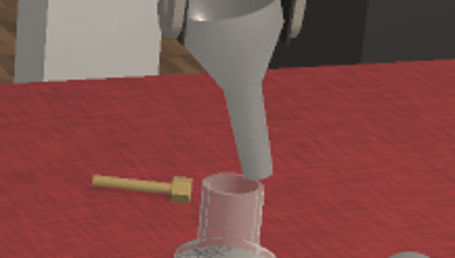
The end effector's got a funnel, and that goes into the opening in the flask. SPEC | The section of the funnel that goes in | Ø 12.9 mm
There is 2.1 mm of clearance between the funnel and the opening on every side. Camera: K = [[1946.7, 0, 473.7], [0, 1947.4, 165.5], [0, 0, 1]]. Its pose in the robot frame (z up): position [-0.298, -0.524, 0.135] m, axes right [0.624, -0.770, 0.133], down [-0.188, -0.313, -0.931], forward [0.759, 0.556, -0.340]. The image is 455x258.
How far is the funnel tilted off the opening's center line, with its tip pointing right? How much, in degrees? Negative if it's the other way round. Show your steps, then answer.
Tip at [258, 173]
50 mm back along its center line: [233, 41]
If it were straight, that would be at [272, 36]
The difference has a component of 37.9 px left
At about 2.98 px/mm, that's 37.9 / 2.98 = 12.7 mm
Its upper end leans asin(12.7 / 50) = 15° that way, so its tip points right
Final answer: 15
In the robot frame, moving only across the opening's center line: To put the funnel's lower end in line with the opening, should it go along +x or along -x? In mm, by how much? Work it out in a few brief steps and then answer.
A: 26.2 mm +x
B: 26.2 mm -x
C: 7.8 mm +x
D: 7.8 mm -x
Move right ≈ -8.1 mm, along [0.69, -0.73, 0.00]
Move to the far side ≈ -3.0 mm, along [0.73, 0.69, 0.00]
x: -8.1 × 0.69 + -3.0 × 0.73 = -7.8 mm
Final answer: D
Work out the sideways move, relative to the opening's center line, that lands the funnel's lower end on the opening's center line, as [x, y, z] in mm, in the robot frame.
[-7.8, 3.8, 0.0]
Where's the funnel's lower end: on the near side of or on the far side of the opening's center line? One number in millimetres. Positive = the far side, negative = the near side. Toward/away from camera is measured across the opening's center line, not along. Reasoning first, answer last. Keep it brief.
Tip at [258, 173], opening at [233, 184]
Gap along the axis ≈ 3.8 mm
Pushed straight in, it lands at [257, 183]
Its miss has a component of 3.2 px to the far side
Scale that way ≈ 1.04 px/mm
Offset = 3.2 / 1.04 = 3.1 mm
Final answer: 3.1
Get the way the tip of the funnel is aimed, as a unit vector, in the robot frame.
[0.23, -0.13, -0.96]
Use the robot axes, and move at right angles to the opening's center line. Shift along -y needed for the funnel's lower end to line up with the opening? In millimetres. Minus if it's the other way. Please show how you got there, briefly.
Move right ≈ -8.1 mm, along [0.69, -0.73, 0.00]
Move to the far side ≈ -3.0 mm, along [0.73, 0.69, 0.00]
y: -8.1 × -0.73 + -3.0 × 0.69 = 3.8 mm
Final answer: -3.8
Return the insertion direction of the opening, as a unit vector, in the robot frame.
[0.00, 0.00, -1.00]
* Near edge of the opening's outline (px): [232, 193]
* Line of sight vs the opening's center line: 69°
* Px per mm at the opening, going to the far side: 1.0
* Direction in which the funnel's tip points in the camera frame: [0.12, 0.89, 0.43]
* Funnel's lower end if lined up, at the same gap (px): [234, 174]
